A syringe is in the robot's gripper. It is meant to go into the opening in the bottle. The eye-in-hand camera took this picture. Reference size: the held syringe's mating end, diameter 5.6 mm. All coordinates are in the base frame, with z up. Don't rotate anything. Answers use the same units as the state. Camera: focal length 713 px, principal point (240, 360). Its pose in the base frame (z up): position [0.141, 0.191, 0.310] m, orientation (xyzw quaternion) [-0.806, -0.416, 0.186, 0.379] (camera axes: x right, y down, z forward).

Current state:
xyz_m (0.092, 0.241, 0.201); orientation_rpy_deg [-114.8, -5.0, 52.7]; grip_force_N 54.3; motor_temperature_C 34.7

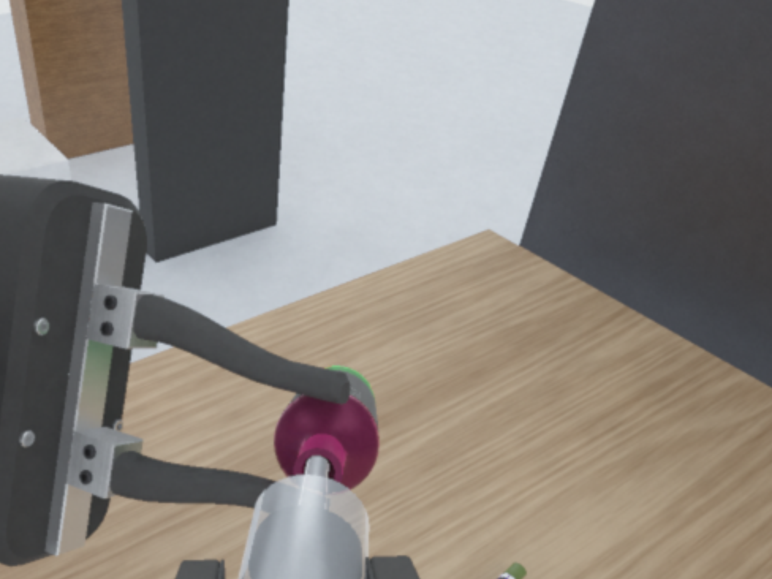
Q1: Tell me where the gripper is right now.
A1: (0.092, 0.241, 0.201)
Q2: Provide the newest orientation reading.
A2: [-114.8, -5.0, 52.7]
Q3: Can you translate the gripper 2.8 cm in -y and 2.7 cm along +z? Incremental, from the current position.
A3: (0.000, -0.028, 0.027)
